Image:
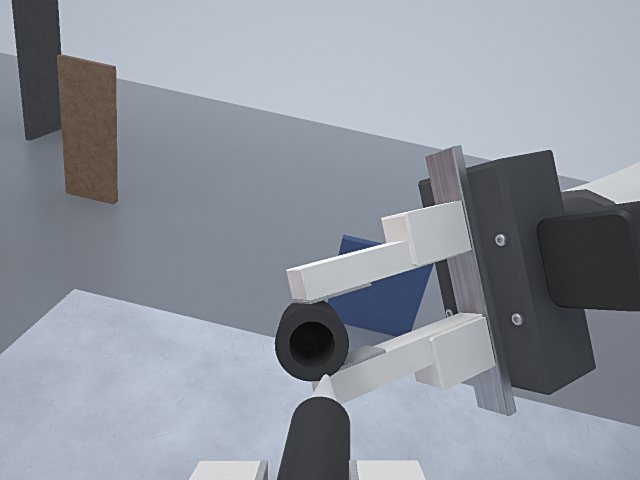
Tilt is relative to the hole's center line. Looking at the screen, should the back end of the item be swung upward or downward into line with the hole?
upward
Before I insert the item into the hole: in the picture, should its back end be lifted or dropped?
Lifted
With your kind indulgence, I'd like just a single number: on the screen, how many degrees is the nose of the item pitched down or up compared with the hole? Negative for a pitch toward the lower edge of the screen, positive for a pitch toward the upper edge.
+8°
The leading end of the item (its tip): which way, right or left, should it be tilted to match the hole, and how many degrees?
Left, 6°
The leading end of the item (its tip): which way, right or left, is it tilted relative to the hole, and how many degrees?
Right, 6°
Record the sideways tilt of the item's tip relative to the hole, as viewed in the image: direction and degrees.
Right, 6°
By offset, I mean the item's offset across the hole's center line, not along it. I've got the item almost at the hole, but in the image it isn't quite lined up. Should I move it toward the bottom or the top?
top
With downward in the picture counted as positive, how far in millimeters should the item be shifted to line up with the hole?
-8.7 mm
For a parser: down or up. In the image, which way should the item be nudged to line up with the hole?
up
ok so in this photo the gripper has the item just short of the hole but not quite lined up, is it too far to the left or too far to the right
too far to the right
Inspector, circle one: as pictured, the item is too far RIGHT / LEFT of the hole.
Right
